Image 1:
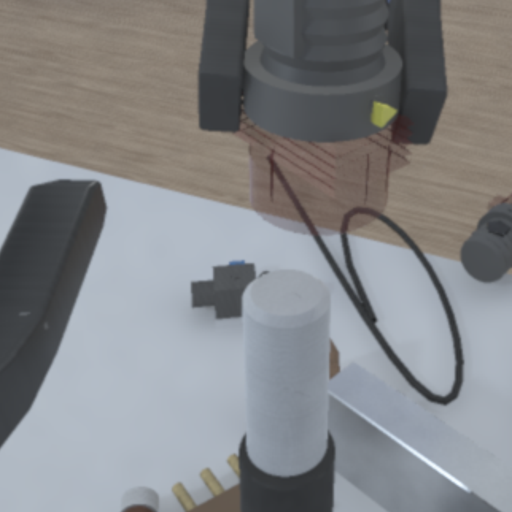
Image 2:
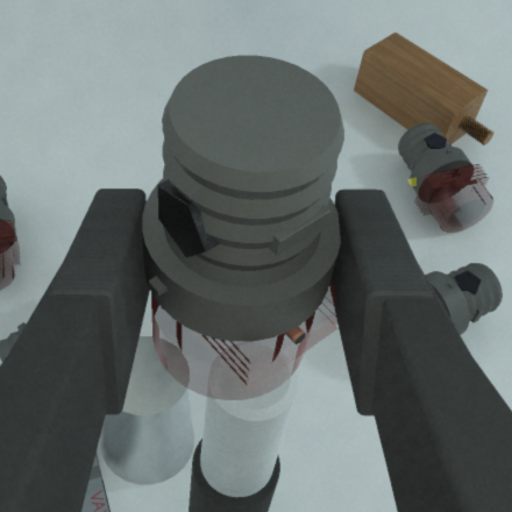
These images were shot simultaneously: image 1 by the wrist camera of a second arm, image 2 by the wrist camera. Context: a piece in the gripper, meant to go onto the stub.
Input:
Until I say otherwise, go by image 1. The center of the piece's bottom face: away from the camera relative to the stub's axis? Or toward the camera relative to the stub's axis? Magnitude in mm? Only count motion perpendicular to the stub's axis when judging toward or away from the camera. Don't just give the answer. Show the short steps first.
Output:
Image 1: bottom at (318, 195), stub at (286, 291)
Image 2: bottom at (230, 331), stub at (254, 375)
Let g be the gap along the axis, d the offset away from image 1's camera, and s the offset to the right in image 1
s ≈ 7.3 mm
In image 1 it looks 21.5 mm out along the axis: 0.77 g + 0.63 d - 0.01 s = 21.5
In image 2 it looks 7.9 mm out along the axis: 0.49 g - 0.86 d - 0.14 s = 7.9
Solving: g = 24.9 mm, d = 3.8 mm
Answer: 3.8 mm away

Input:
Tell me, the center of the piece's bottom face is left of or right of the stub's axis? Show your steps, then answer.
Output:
Bottom at (318, 195), stub at (286, 291)
Gap along the axis ≈ 24.9 mm
Pushed straight on, it lands at (317, 281)
Its miss has a component of 30.4 px right
Scale that way ≈ 4.16 px/mm
Offset = 30.4 / 4.16 = 7.3 mm
Answer: Right
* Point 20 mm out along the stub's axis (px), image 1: (286, 222)
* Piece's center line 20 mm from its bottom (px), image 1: (321, 119)
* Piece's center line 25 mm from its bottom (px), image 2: (238, 257)
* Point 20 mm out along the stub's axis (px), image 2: (263, 330)
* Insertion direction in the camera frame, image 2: [-0.08, 0.60, 0.80]
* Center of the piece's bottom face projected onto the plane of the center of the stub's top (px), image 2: (222, 388)
